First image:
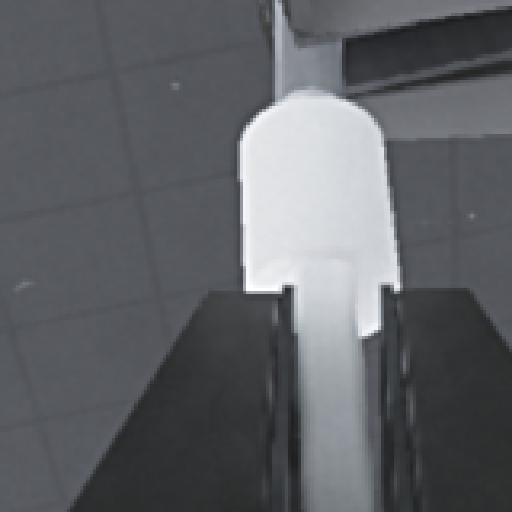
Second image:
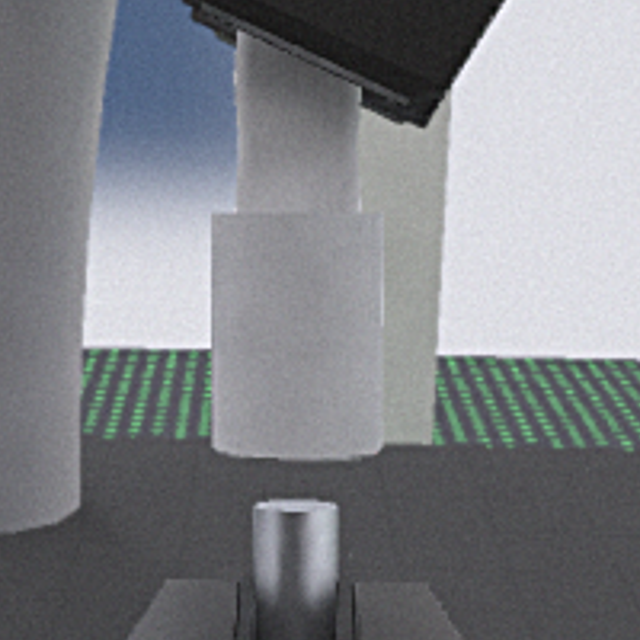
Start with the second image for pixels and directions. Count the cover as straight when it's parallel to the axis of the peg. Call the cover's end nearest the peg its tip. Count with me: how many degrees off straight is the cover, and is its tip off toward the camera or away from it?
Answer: 2.3 degrees, away from the camera.

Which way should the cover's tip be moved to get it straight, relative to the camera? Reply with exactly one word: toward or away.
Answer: toward
